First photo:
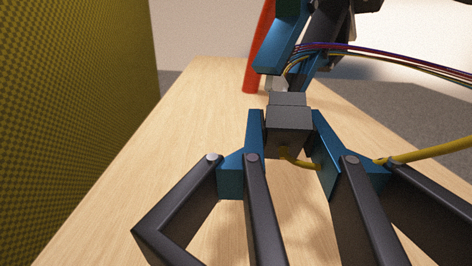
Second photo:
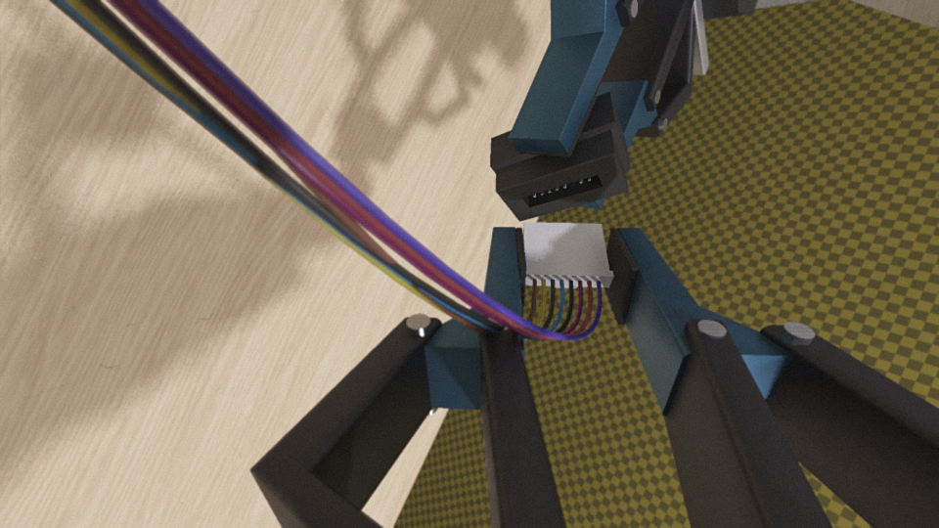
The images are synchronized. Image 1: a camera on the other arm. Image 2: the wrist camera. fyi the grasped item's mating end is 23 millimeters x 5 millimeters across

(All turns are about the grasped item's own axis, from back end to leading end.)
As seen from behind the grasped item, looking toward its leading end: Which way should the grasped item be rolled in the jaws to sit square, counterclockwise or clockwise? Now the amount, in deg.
Counterclockwise, 0.1°
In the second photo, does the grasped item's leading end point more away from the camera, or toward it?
Away
